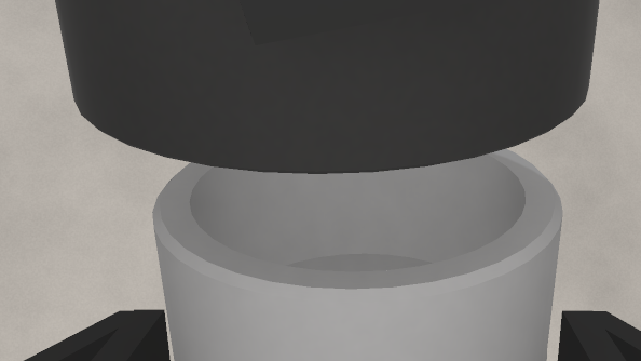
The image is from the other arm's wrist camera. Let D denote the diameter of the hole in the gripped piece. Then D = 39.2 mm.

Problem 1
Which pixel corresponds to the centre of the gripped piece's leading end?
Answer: (334,75)
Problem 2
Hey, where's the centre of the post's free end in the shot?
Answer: (358,189)
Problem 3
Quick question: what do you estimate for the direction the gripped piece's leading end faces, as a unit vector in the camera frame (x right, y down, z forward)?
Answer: [0.00, 0.85, 0.53]
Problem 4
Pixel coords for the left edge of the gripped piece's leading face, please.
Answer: (82,79)
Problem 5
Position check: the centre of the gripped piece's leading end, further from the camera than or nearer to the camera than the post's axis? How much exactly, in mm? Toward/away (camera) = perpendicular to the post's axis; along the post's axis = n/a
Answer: Nearer, 2.2 mm
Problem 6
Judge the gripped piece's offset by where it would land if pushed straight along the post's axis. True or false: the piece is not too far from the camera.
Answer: True
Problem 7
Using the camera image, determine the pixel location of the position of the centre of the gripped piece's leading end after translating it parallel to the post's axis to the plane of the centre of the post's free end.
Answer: (338,200)
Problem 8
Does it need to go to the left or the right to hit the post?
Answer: right
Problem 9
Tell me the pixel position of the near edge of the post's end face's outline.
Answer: (363,288)
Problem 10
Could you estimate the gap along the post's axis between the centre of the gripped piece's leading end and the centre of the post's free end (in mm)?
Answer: 11.5 mm
